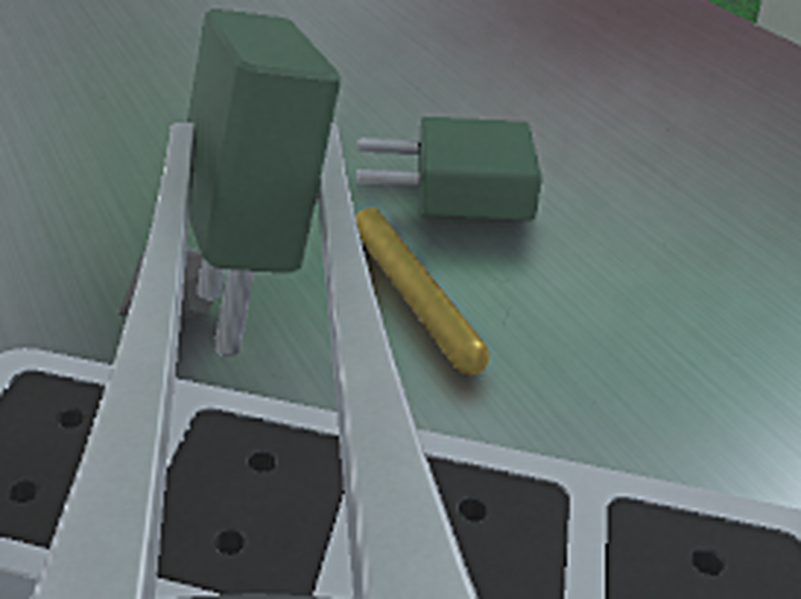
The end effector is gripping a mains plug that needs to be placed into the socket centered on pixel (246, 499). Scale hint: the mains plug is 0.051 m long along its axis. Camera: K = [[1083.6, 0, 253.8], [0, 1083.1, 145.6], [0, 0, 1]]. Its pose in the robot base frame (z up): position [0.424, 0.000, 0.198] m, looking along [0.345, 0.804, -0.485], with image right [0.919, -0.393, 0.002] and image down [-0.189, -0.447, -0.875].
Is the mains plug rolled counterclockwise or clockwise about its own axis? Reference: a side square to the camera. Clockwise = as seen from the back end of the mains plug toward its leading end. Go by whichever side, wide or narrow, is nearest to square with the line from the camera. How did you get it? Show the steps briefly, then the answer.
Across its leading end, its midline runs from (205, 321) to (228, 322)
Square to the camera, that would run from (205, 320) to (228, 324)
So it's rolled about 15° counterclockwise
Final answer: counterclockwise

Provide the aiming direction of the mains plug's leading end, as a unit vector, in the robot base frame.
[-0.22, -0.09, -0.97]

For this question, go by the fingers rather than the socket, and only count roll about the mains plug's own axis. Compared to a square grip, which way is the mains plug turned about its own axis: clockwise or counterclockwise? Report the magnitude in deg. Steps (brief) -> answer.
Across its leading end, its midline runs from (205, 321) to (228, 322)
Square in the fingers, that would run from (204, 320) to (228, 324)
So it's rolled about 12° counterclockwise
Final answer: 12° counterclockwise

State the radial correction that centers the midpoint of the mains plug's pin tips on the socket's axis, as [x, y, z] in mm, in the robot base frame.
[-0.9, -15.4, 0.0]

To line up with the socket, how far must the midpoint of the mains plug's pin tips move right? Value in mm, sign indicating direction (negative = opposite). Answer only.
4.9

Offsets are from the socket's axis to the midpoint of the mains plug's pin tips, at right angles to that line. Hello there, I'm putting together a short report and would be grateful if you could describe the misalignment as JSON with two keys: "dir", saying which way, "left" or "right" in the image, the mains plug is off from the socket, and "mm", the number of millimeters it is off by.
{"dir": "left", "mm": 4.9}

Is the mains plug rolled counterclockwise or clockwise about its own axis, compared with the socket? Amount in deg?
28° counterclockwise

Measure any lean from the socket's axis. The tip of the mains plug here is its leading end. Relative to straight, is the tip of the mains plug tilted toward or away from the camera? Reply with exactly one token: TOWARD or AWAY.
TOWARD

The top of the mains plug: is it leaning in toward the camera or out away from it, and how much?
Out away from the camera, 10 degrees

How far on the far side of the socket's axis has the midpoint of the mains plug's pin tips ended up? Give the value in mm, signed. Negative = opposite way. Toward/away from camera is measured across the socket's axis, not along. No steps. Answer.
14.7

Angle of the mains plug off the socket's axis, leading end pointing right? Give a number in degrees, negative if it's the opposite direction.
-10

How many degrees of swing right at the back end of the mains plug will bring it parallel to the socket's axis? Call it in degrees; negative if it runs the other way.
-10

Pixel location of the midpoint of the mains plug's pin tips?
(216, 322)

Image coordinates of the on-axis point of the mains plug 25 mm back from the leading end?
(241, 191)

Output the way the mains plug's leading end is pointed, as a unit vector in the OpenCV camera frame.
[-0.17, 0.93, 0.32]

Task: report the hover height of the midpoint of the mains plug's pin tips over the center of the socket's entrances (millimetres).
27.4

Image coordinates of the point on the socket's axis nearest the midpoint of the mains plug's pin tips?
(246, 378)

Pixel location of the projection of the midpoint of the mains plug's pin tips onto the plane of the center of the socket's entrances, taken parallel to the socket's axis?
(218, 438)
